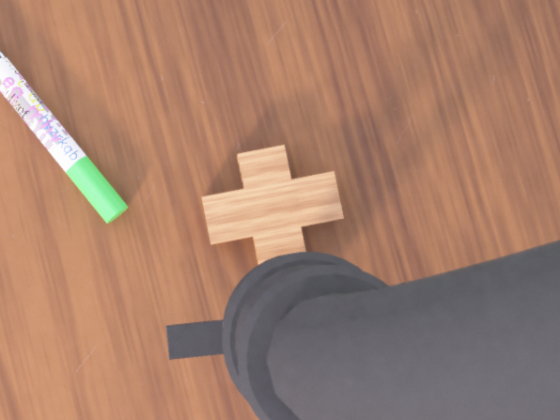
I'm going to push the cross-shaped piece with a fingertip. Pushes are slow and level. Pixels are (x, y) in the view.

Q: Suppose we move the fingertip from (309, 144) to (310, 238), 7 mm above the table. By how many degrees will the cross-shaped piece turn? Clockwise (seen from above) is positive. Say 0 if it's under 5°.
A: 46
